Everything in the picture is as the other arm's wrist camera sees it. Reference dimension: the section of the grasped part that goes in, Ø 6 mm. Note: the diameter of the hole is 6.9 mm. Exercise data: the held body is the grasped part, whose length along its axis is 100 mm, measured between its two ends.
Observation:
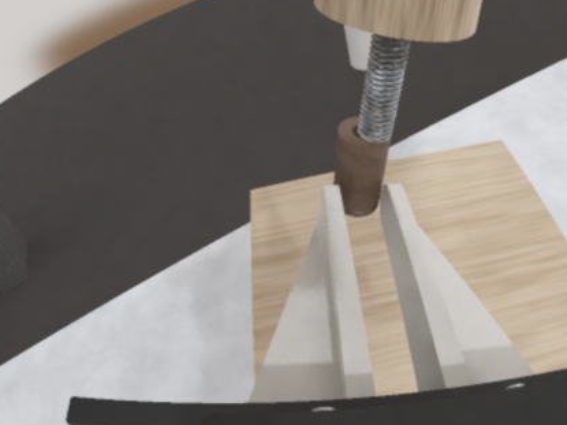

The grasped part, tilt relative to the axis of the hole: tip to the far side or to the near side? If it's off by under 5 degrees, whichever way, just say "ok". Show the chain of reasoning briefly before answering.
If it were straight, the grasped part would be seen about 55° from end-on
It's seen about 55° from end-on
Its rear end leans 55 - 55 = 0°
=> ok
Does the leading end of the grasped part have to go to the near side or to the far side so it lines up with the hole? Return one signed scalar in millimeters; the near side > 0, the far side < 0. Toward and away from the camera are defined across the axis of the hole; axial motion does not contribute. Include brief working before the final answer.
Tip at (374, 133), hole at (364, 131)
Gap along the axis ≈ 24.4 mm
Pushed straight in, it lands at (359, 227)
Its miss has a component of 94.8 px to the near side
Scale that way ≈ 2.75 px/mm
Offset = 94.8 / 2.75 = 34.5 mm
=> -34.5
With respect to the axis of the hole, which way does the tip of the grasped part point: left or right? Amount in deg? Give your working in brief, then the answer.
Tip at (374, 133)
20 mm back along its center line: (393, 24)
If it were straight, that would be at (389, 23)
The difference has a component of 3.5 px right
At about 6.95 px/mm, that's 3.5 / 6.95 = 0.5 mm
Its rear end leans asin(0.5 / 20) = 1° that way, so its tip points left
=> 1 degree left
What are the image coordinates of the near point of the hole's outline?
(363, 139)
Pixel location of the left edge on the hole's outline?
(352, 129)
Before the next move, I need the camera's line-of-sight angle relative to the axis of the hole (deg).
55
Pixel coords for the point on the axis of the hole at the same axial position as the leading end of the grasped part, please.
(375, 49)
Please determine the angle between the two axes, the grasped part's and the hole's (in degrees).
2
